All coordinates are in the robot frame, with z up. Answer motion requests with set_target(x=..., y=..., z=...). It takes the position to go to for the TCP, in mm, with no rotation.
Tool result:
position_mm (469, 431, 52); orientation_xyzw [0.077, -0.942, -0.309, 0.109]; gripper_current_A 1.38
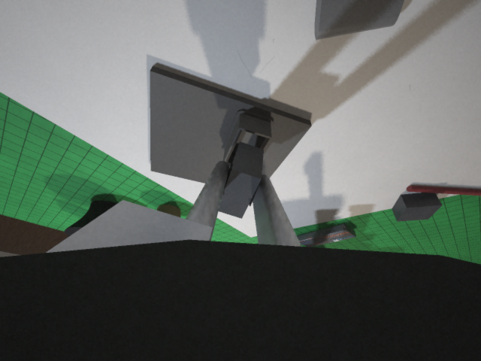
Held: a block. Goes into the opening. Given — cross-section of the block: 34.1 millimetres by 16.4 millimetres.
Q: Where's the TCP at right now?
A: (469, 431, 52)
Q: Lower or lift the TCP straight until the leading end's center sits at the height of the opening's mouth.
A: set_target(x=469, y=431, z=38)
